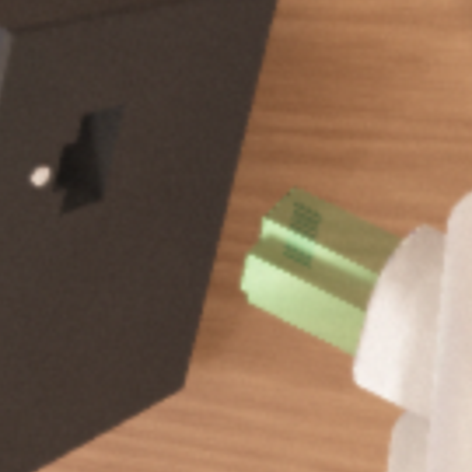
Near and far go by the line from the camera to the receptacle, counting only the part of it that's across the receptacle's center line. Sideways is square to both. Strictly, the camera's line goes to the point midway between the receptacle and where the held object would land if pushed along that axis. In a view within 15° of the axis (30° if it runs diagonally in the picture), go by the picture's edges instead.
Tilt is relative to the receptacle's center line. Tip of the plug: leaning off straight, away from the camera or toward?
Toward

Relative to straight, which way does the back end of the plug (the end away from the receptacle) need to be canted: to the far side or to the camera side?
Camera side

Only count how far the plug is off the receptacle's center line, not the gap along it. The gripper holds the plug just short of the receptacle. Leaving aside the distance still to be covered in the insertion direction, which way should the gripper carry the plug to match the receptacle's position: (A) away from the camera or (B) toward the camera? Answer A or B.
B

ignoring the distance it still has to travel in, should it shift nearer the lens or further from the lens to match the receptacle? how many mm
nearer the lens, 1.1 mm

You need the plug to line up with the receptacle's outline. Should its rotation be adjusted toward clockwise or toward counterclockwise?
It should be adjusted toward clockwise.

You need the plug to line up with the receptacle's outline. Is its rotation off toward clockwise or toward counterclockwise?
It's off toward counterclockwise.
